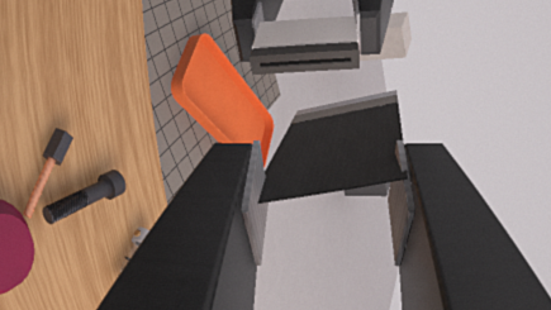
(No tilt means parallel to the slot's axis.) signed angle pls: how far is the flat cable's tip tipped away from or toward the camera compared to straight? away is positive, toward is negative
+20°
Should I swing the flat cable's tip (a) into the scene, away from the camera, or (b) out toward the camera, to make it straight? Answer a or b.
b
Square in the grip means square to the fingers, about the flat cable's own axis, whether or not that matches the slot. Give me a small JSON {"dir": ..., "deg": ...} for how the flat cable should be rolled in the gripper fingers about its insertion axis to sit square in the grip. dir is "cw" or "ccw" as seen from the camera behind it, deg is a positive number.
{"dir": "cw", "deg": 15}
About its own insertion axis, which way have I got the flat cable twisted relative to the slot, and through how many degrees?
Counterclockwise, through 12 degrees.
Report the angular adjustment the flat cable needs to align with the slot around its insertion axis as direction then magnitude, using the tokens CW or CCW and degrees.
CW 12
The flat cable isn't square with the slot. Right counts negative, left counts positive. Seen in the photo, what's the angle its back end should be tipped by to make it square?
-7°
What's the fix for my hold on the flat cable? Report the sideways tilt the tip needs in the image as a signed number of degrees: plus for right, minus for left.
-7°
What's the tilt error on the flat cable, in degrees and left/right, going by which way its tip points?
7° right
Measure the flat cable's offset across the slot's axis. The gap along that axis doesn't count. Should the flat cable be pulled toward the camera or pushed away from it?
pushed
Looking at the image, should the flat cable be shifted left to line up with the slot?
Yes
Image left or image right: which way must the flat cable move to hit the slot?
Image left
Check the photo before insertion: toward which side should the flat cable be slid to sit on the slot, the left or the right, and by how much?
The left, 12.0 mm
